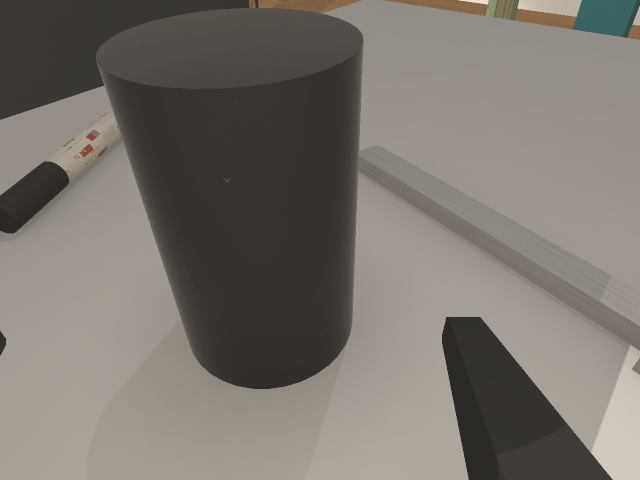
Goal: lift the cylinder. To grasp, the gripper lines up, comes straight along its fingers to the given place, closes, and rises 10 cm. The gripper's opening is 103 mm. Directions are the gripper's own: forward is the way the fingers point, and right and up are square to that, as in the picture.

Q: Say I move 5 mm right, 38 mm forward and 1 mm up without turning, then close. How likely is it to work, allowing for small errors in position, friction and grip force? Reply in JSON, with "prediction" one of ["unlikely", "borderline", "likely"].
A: {"prediction": "likely"}

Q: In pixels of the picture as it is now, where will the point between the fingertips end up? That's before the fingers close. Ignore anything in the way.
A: (258, 224)

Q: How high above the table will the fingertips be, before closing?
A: 51 mm

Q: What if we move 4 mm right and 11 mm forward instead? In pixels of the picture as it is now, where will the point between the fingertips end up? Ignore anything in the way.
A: (245, 292)

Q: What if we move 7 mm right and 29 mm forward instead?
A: (261, 247)

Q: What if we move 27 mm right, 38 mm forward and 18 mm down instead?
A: (333, 270)
